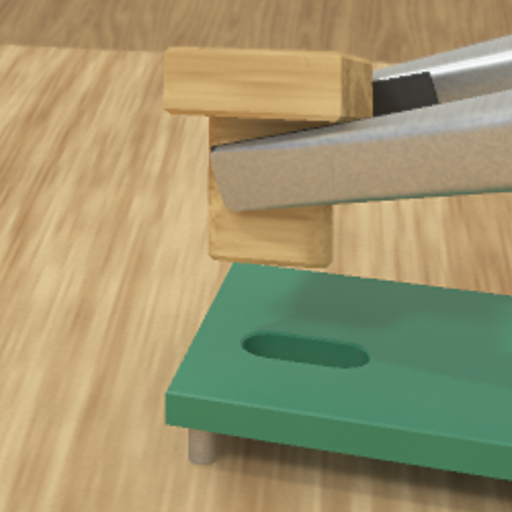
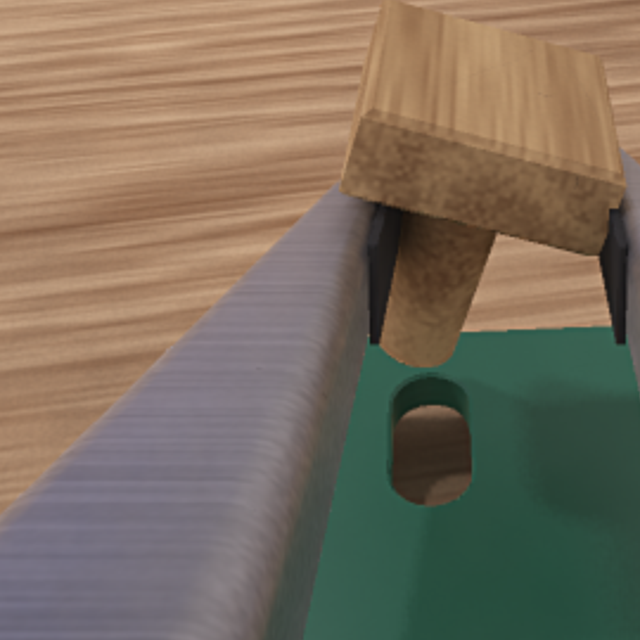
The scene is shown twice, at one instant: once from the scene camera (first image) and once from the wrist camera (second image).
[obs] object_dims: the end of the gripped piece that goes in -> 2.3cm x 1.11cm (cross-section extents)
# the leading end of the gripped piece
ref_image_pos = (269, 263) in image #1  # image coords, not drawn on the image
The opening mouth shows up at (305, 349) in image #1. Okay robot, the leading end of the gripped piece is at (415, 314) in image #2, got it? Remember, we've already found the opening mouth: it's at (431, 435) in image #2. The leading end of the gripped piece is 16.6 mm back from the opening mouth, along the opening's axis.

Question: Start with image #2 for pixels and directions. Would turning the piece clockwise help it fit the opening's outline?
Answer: No.

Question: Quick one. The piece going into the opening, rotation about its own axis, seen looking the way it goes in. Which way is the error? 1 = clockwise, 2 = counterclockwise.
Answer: 1

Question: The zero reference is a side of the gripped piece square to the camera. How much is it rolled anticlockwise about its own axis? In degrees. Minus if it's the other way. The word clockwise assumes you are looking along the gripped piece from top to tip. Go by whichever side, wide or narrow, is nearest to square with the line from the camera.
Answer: 9

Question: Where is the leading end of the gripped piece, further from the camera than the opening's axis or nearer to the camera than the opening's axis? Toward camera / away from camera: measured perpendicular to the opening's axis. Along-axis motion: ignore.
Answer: Further

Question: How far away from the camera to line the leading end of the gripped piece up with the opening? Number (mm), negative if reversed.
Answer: -6.5

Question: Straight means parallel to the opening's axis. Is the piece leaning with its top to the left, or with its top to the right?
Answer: Top to the right

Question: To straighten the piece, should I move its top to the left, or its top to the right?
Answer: Top to the left

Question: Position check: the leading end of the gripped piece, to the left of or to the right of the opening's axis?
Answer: Left

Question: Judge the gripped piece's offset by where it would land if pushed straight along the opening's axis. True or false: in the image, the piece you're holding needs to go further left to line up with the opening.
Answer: False

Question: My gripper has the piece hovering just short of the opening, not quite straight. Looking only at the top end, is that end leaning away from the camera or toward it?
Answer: Away from the camera.
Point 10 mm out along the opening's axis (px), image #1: (305, 298)
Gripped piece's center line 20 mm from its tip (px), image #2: (455, 199)
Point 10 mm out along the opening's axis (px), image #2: (429, 383)
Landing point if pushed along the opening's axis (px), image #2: (418, 401)
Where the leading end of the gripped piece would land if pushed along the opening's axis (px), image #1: (268, 347)
